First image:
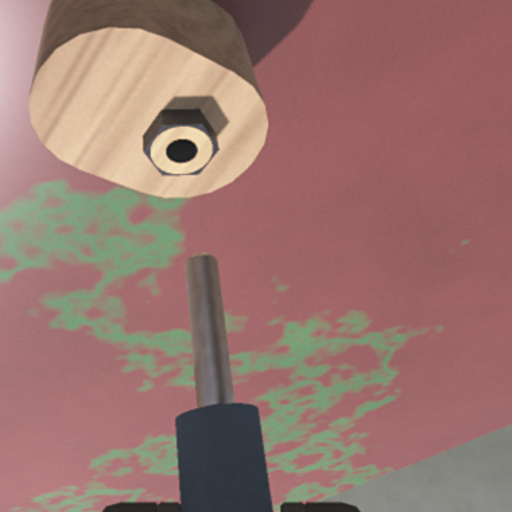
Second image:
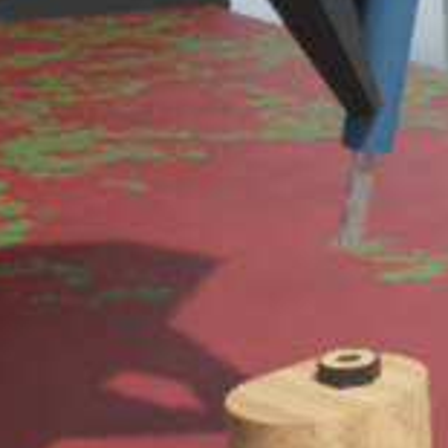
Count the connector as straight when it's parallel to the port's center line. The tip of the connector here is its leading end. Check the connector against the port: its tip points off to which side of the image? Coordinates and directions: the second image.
Left

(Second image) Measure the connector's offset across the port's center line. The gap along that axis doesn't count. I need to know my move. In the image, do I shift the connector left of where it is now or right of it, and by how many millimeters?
Left of it, 1 mm

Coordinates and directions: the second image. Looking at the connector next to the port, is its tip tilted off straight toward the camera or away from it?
Its tip is tilted off away from the camera.

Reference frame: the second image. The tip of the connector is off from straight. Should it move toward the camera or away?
toward
